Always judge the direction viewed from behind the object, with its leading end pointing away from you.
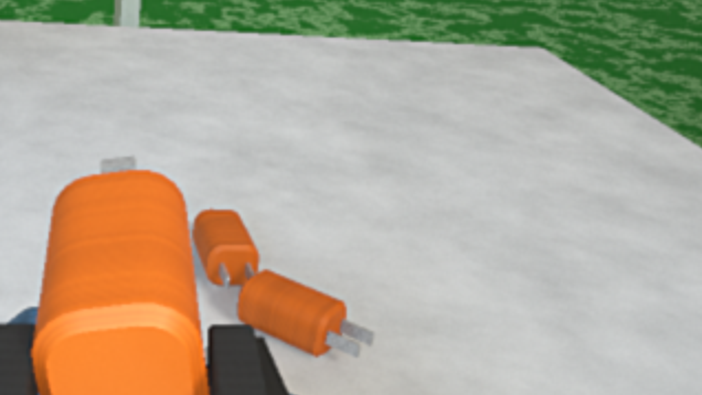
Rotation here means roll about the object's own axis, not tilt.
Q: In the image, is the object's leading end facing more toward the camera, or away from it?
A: away
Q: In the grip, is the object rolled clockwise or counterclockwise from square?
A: counterclockwise
